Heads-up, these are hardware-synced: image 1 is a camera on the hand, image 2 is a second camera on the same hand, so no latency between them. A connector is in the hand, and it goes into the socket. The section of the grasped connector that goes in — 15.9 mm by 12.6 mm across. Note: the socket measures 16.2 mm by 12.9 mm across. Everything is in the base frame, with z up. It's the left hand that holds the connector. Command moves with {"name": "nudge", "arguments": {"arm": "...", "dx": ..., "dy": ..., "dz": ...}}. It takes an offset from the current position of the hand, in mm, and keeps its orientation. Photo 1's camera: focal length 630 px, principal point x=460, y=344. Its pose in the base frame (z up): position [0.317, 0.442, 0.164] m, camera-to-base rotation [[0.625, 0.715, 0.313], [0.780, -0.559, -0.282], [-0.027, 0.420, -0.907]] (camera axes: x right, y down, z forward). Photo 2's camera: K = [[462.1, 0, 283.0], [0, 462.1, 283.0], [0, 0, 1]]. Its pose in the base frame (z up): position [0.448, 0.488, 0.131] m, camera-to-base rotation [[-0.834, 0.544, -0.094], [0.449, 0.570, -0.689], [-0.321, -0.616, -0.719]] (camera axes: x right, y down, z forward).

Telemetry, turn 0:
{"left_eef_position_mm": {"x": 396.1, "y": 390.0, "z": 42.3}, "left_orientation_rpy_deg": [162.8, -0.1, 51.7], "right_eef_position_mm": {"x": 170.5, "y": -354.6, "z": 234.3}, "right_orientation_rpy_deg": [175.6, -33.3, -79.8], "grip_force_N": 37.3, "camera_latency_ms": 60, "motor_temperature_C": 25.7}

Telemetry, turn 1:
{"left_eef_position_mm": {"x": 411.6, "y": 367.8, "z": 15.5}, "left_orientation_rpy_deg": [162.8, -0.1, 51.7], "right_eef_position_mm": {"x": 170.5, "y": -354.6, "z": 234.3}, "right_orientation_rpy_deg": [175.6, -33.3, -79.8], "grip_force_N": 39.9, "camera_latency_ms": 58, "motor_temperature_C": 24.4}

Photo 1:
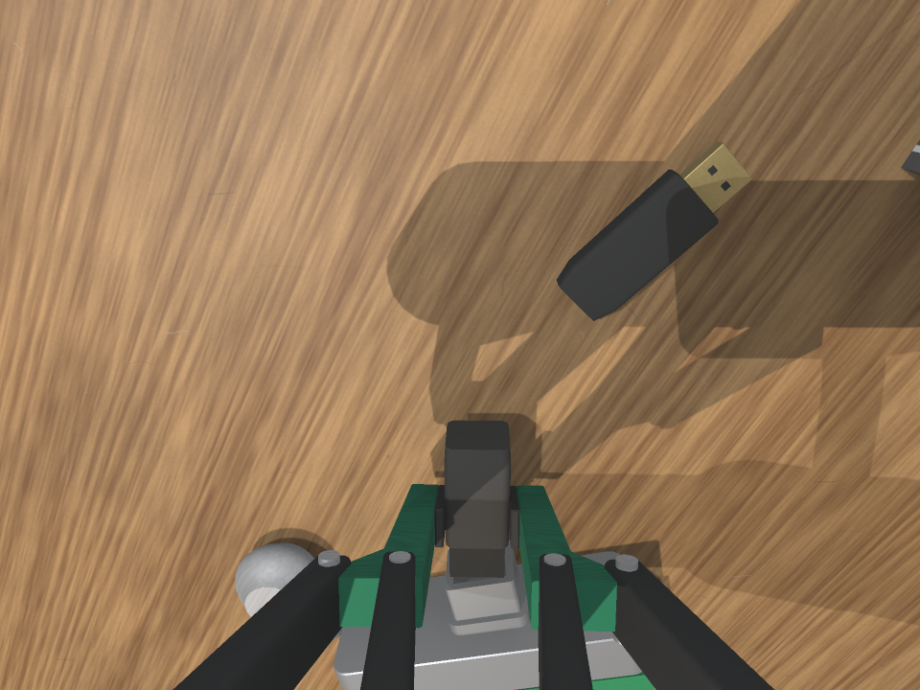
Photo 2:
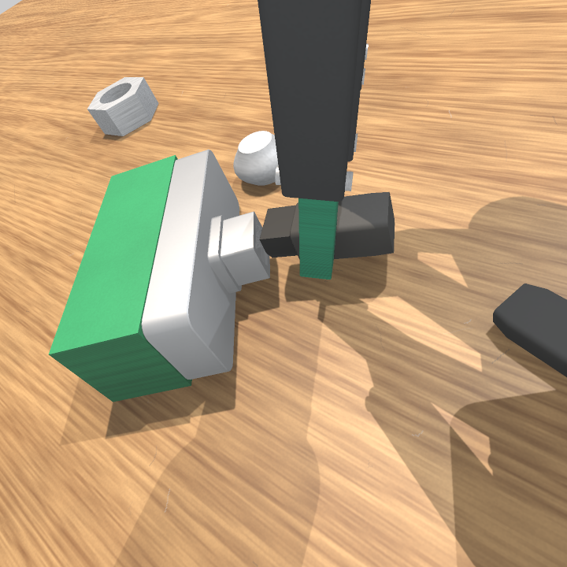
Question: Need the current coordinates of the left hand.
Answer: {"x": 411.6, "y": 367.8, "z": 15.5}
